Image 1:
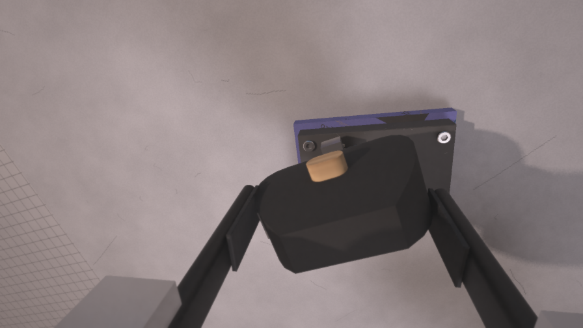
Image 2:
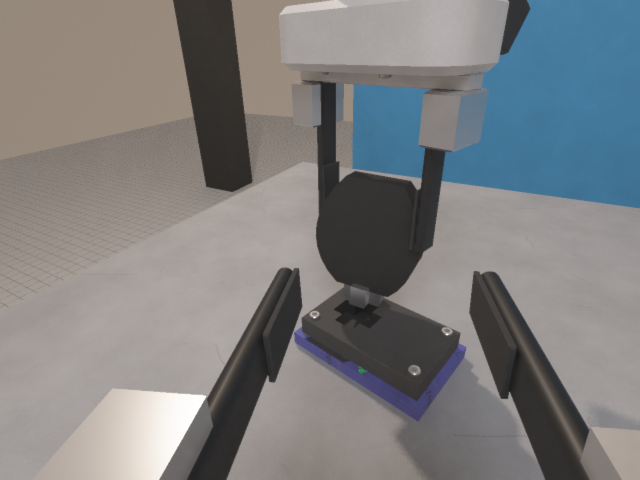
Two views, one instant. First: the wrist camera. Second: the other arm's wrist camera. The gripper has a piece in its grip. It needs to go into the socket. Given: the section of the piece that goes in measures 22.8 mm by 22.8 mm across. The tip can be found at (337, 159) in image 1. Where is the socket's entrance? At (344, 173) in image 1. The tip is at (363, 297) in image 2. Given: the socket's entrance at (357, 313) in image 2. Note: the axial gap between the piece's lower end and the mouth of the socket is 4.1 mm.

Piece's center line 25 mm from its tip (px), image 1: (338, 177)
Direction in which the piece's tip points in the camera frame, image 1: [0.14, -0.31, 0.94]
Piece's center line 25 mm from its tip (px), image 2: (368, 260)
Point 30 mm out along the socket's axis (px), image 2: (358, 269)
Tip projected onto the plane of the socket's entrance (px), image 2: (363, 303)
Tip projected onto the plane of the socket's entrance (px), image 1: (337, 156)
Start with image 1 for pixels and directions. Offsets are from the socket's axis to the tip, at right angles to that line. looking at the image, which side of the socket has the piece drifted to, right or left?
left
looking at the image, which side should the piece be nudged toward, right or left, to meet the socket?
right
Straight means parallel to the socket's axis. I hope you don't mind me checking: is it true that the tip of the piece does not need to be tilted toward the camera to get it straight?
No
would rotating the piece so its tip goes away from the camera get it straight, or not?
no
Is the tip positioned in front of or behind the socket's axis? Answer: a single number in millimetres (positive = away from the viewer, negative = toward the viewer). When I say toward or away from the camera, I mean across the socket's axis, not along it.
-9.9
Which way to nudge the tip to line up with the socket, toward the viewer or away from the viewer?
Away
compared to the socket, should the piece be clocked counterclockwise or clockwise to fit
clockwise
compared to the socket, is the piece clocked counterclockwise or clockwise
counterclockwise
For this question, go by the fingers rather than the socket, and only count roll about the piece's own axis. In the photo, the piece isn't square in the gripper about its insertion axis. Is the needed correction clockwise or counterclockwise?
Clockwise
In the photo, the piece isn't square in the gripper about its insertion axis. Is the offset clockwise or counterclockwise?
Counterclockwise
